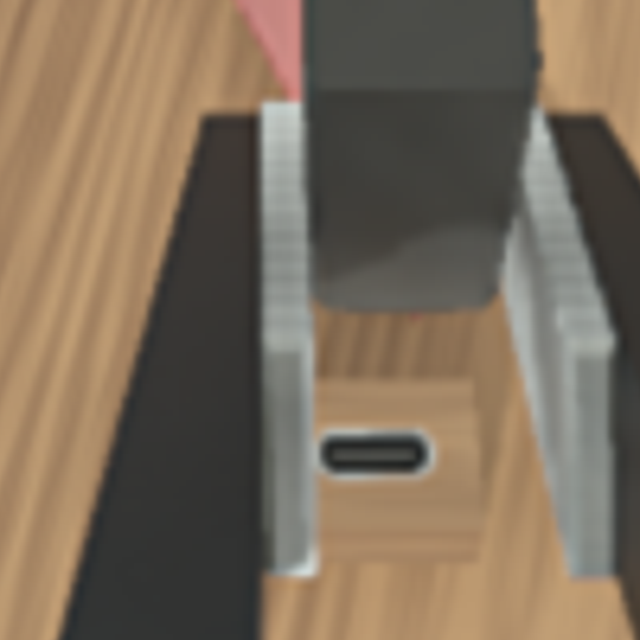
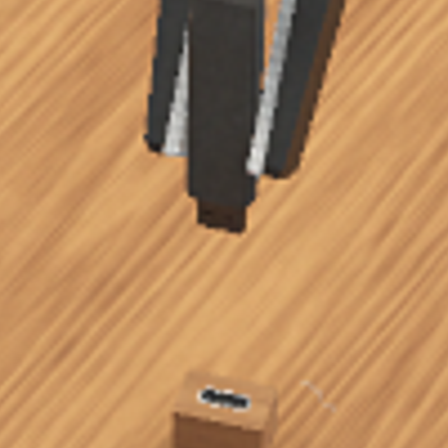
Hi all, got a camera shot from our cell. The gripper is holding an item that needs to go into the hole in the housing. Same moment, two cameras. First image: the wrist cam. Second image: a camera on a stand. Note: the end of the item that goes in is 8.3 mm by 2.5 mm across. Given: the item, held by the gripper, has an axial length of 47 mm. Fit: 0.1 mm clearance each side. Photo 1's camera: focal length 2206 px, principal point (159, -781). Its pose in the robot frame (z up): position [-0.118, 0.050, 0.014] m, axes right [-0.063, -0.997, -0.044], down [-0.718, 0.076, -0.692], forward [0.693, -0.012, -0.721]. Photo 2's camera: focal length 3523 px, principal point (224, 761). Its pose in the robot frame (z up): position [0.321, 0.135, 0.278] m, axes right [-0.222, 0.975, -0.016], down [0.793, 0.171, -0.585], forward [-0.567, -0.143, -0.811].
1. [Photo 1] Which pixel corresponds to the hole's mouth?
(374, 453)

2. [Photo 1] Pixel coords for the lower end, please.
(399, 293)

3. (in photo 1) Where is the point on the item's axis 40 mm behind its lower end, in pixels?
(416, 82)

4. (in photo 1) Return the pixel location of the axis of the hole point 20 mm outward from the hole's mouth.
(381, 370)

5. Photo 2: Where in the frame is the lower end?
(220, 226)

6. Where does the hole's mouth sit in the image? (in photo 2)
(225, 399)

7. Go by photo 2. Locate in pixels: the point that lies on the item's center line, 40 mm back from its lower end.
(226, 29)

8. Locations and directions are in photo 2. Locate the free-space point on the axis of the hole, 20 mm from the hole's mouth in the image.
(223, 319)

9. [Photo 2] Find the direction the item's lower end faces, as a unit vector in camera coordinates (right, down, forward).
[-0.02, 0.64, 0.77]

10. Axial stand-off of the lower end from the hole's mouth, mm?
40.3 mm

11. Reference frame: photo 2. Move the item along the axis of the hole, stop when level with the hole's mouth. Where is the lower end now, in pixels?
(224, 392)

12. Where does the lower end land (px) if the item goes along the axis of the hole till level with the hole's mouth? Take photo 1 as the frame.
(381, 473)

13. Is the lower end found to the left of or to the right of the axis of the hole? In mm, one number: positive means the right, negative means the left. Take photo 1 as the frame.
0.5

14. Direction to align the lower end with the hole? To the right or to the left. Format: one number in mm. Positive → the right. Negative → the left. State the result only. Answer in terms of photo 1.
-0.5

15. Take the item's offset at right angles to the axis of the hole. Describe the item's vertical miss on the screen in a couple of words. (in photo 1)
Too far down

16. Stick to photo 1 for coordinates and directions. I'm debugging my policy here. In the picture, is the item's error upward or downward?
Downward

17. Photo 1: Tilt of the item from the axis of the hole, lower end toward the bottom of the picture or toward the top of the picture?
up

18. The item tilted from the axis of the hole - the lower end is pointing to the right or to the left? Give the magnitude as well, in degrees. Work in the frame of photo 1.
right, 1°
